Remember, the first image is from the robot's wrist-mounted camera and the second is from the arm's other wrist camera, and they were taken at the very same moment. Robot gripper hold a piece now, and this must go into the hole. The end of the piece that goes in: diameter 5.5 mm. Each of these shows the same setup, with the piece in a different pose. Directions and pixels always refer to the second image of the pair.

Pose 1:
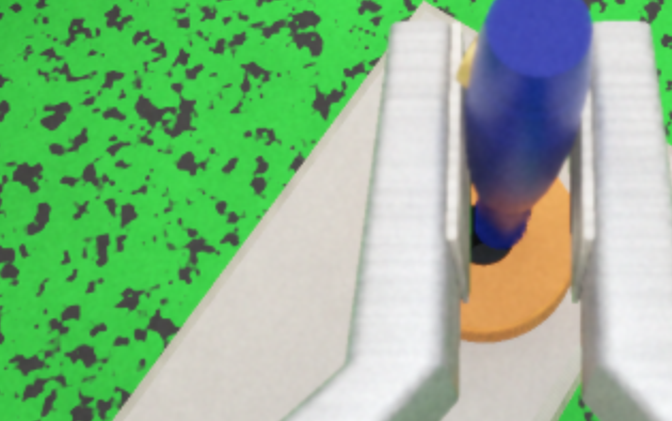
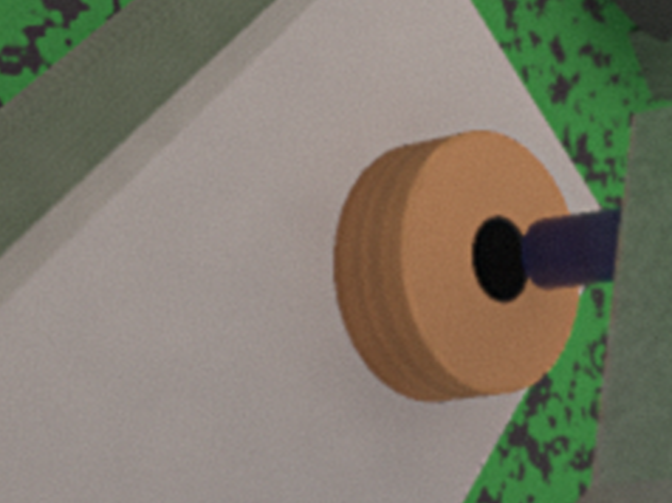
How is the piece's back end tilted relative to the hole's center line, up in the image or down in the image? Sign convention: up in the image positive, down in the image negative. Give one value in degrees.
-1

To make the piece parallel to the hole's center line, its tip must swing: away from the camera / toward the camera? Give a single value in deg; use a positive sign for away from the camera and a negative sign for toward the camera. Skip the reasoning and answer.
4

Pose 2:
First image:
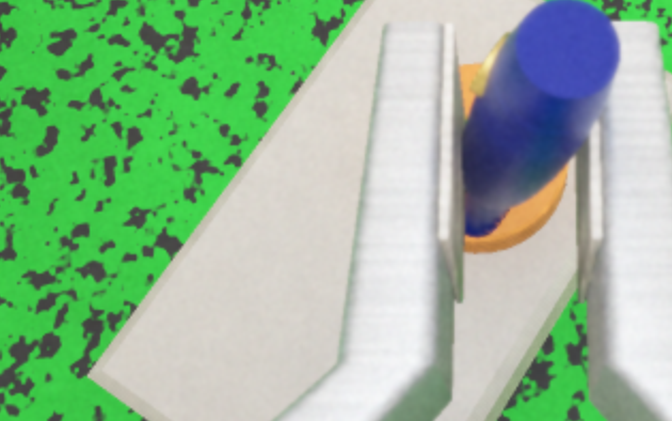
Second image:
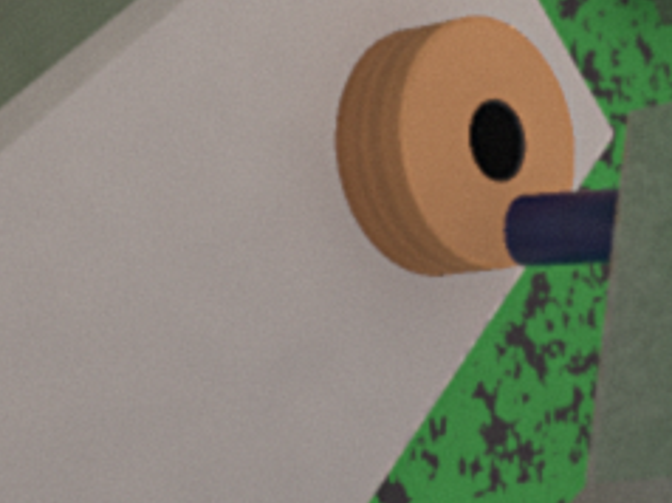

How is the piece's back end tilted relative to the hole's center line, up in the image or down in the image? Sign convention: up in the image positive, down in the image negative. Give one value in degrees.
-4

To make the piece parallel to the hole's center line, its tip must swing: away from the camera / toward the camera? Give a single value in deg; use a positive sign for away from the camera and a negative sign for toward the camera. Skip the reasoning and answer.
8

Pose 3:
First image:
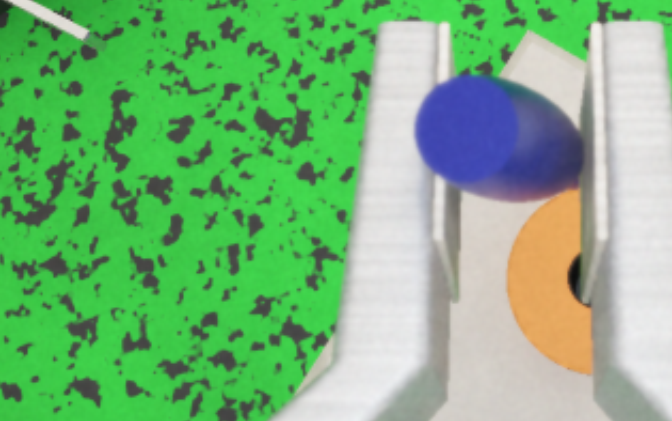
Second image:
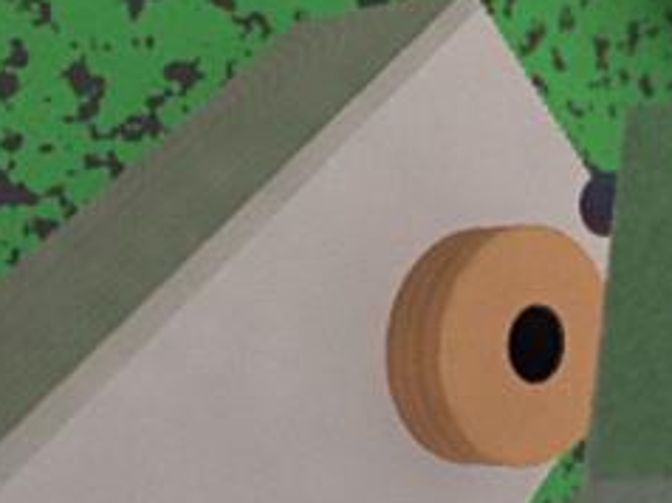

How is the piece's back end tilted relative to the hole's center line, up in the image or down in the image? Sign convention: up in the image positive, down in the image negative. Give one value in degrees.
-6

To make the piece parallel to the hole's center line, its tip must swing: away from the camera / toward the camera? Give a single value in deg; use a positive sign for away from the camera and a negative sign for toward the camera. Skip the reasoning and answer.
-8

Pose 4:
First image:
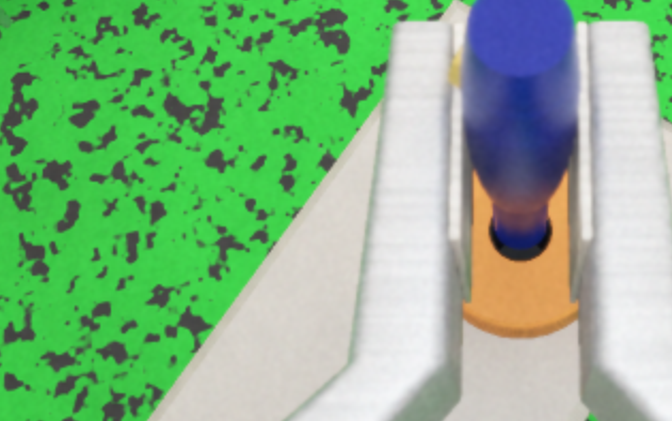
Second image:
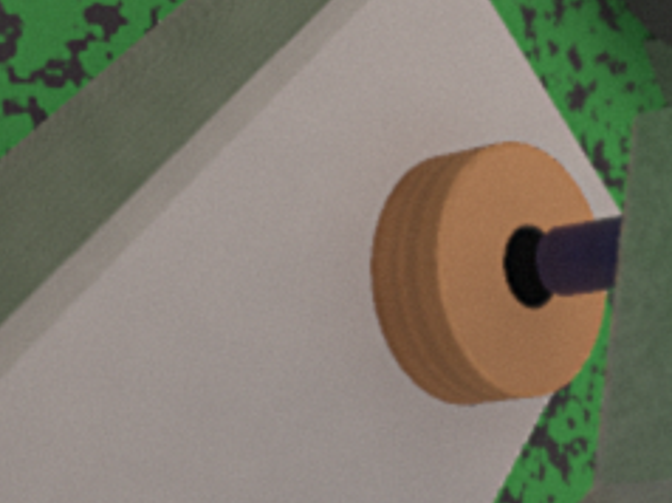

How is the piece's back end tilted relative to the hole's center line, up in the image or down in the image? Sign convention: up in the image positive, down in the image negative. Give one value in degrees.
0

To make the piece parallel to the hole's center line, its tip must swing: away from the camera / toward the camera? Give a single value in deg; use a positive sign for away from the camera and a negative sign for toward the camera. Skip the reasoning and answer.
0
